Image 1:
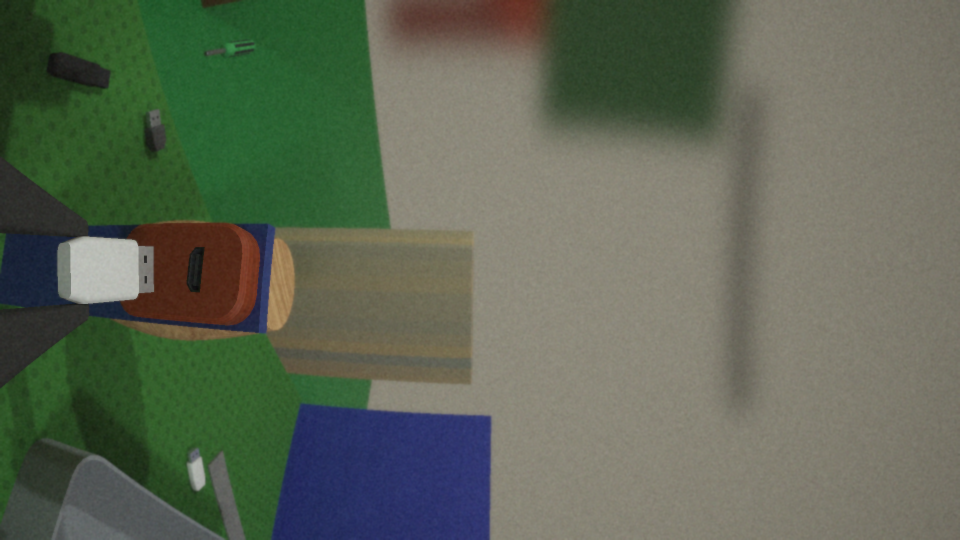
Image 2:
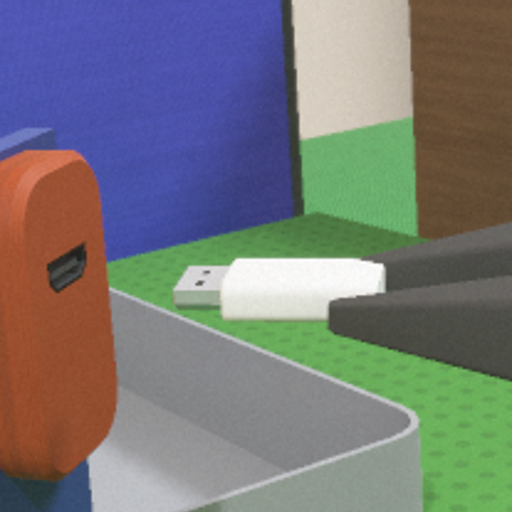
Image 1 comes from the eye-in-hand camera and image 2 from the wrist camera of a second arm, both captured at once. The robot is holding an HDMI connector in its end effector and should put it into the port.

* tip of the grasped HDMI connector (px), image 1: (148, 269)
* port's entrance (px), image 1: (195, 269)
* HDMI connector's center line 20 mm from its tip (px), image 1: (106, 269)
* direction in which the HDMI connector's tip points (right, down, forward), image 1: [0.02, -0.01, 1.00]
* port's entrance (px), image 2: (67, 268)
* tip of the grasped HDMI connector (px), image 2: (181, 289)
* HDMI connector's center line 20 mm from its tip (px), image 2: (288, 289)
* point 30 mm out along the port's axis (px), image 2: (218, 274)
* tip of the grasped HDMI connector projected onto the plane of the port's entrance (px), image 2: (78, 285)
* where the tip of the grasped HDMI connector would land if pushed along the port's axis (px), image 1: (184, 278)
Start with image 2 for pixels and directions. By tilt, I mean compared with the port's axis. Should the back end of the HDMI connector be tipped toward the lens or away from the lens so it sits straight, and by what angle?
Toward the lens, 9°
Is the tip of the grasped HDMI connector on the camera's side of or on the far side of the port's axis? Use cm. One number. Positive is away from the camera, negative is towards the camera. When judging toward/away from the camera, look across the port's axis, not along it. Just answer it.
0.5
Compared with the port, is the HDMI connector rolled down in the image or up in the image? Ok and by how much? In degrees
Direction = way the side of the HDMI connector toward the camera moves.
2 degrees down
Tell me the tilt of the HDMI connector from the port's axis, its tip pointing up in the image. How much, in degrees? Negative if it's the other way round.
-2
